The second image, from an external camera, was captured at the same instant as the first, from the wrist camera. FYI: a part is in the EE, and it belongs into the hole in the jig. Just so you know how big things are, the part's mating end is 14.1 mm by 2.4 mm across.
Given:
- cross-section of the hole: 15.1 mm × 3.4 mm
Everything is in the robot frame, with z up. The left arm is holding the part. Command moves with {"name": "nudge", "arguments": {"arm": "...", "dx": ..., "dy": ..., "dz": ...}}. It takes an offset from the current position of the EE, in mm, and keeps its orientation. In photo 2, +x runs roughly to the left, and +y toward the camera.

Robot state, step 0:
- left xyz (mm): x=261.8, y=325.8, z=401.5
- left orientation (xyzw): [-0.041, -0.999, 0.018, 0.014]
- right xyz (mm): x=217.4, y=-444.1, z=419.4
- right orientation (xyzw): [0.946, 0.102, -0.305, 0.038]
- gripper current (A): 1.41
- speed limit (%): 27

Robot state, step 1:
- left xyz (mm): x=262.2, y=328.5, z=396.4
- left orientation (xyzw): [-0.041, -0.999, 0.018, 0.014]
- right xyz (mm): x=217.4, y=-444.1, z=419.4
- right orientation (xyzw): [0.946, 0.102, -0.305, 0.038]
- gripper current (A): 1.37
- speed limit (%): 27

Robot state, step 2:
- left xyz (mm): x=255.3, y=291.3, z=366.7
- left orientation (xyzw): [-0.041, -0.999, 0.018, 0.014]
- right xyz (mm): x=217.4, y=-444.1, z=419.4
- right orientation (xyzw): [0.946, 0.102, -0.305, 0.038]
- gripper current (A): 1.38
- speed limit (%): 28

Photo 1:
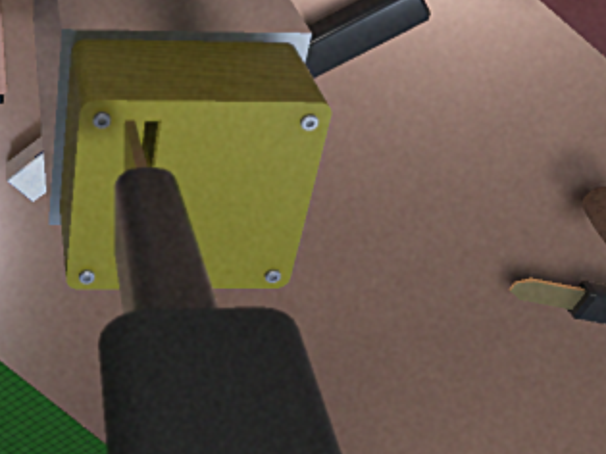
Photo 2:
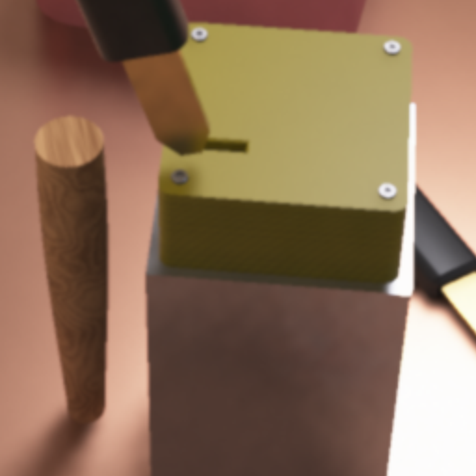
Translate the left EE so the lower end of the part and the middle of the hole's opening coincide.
{"name": "nudge", "arguments": {"arm": "left", "dx": -7.0, "dy": -5.6, "dz": -3.4}}

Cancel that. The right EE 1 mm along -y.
{"name": "nudge", "arguments": {"arm": "right", "dx": 0.0, "dy": -1.0, "dz": 0.0}}

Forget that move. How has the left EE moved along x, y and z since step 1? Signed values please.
x=-6.9, y=-37.2, z=-29.7

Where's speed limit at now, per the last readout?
28%
